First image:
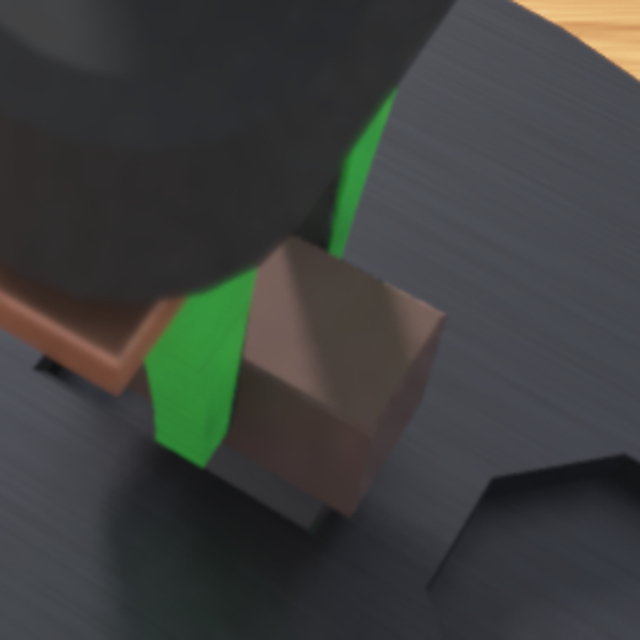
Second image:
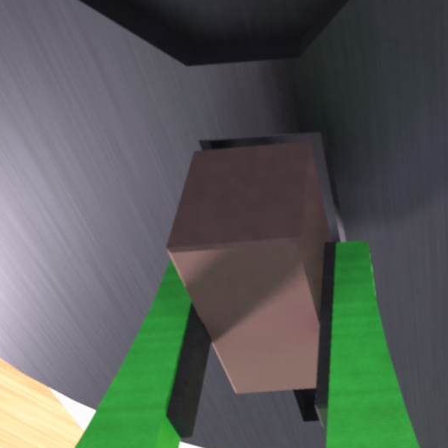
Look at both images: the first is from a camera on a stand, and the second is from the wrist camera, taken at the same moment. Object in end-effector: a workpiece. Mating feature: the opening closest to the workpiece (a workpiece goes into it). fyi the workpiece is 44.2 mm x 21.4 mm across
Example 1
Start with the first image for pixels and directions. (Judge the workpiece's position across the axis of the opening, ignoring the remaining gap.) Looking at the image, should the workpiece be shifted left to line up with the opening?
Yes
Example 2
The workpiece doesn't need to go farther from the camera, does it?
Yes, it does.
